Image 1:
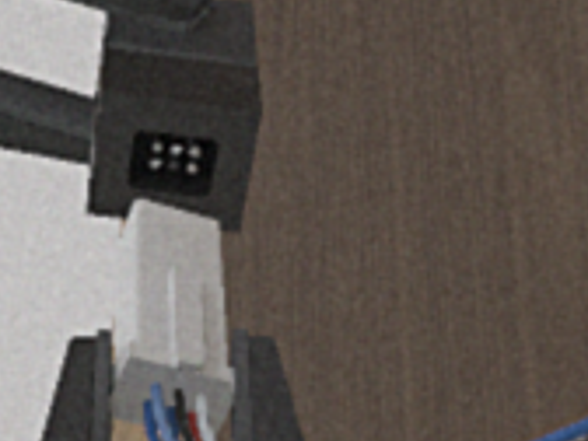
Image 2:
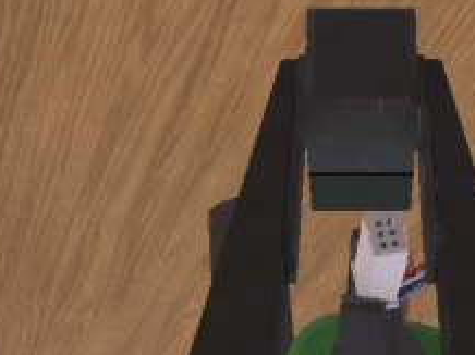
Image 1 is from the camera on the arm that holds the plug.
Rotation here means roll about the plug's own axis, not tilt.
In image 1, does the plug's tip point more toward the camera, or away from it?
Away
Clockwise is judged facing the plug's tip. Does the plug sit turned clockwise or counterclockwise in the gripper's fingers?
Counterclockwise
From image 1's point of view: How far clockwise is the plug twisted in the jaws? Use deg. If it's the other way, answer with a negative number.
+20
